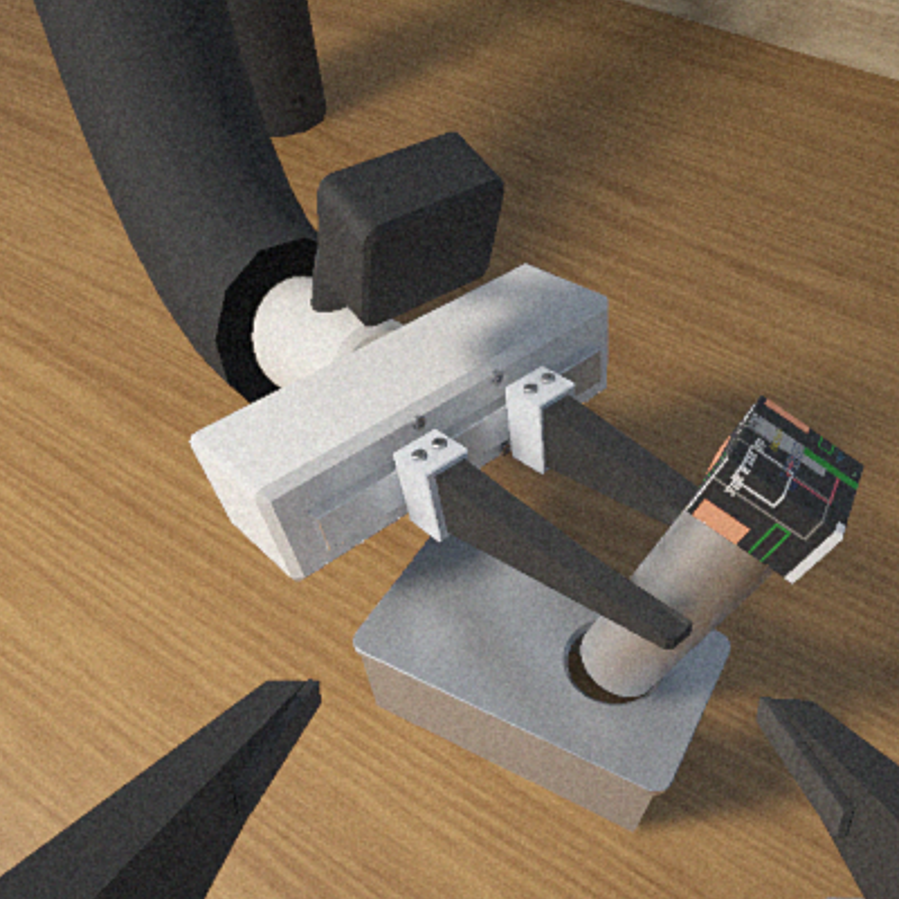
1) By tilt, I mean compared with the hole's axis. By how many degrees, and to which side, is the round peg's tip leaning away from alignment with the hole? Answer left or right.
18 degrees, left
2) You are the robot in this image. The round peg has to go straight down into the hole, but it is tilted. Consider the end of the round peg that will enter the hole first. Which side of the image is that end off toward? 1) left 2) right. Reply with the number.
1
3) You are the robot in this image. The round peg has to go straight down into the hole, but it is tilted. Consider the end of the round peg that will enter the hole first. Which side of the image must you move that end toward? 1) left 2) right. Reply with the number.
2
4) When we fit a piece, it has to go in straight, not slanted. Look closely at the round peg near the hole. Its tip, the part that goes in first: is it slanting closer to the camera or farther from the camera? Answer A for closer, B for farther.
A
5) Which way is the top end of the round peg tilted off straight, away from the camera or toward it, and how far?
Away from the camera, 6 degrees
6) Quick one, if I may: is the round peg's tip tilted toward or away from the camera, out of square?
Toward
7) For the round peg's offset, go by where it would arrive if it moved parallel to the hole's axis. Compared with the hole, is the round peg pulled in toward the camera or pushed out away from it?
Pulled in
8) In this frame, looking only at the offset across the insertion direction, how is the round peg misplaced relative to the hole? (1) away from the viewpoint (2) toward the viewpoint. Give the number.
2
